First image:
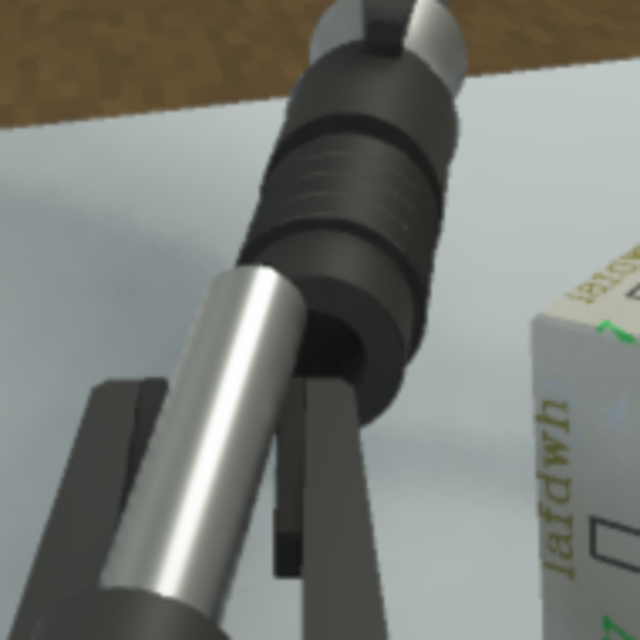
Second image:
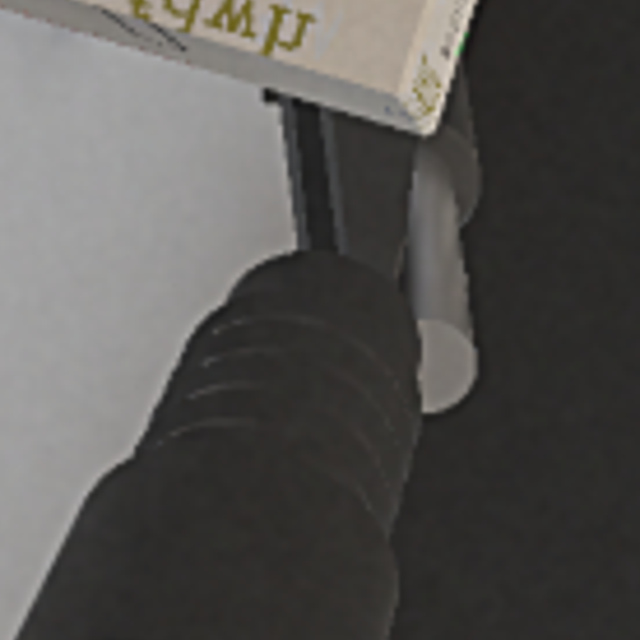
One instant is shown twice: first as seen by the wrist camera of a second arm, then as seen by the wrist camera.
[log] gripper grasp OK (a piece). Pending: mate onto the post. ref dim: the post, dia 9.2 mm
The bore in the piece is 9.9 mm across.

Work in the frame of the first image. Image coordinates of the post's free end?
[254, 309]

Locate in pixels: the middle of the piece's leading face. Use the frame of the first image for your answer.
[313, 358]

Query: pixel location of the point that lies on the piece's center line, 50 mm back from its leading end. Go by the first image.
[366, 148]

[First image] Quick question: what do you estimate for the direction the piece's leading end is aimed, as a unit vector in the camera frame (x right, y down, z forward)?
[-0.12, 0.32, -0.94]

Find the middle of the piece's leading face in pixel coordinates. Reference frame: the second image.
[320, 340]

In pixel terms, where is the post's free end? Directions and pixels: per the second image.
[422, 366]

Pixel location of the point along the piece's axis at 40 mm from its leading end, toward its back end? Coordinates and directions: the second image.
[210, 631]

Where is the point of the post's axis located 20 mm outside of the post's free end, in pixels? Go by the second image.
[433, 491]

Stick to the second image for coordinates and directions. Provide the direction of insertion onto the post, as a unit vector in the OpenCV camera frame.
[-0.01, -0.45, 0.89]

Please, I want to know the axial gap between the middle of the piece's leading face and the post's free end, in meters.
0.0050 m

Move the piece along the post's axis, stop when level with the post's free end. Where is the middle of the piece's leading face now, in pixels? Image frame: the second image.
[320, 313]

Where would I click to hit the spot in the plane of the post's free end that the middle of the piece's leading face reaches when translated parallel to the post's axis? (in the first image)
[304, 395]

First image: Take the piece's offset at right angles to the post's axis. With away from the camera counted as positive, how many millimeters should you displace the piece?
-7.9 mm

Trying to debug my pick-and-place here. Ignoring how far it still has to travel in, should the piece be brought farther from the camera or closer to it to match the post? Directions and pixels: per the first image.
Closer

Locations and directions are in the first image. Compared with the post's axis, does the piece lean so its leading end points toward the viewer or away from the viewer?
toward

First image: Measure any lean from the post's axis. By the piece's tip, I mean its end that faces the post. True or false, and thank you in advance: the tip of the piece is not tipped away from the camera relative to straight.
True
